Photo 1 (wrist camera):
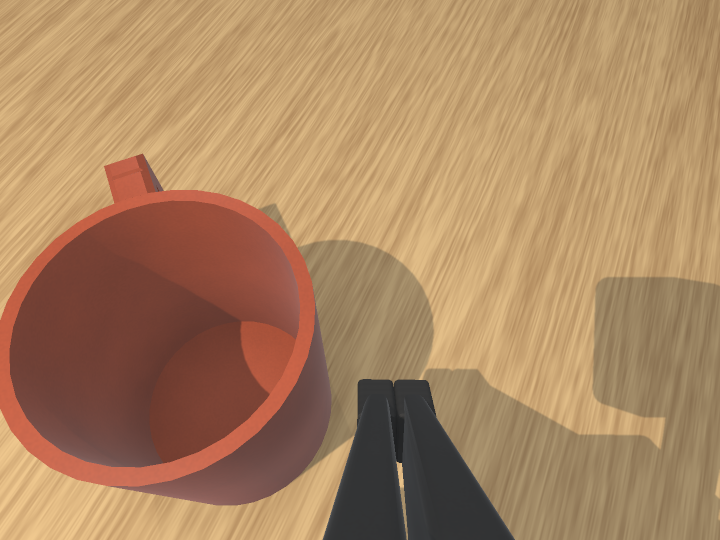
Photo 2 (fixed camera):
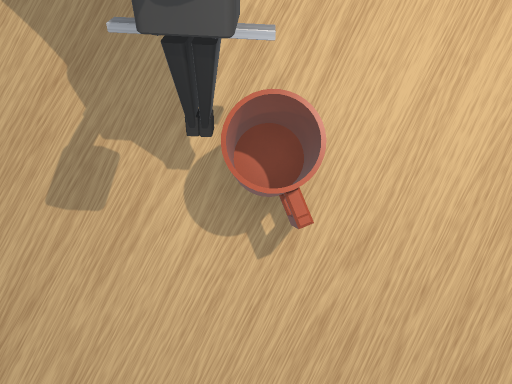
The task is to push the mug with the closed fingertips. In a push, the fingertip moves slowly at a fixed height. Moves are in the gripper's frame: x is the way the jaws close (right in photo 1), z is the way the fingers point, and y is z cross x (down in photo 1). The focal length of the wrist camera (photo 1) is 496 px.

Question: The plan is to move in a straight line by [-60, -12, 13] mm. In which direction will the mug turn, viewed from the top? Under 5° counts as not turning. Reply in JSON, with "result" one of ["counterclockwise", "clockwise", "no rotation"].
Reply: {"result": "no rotation"}
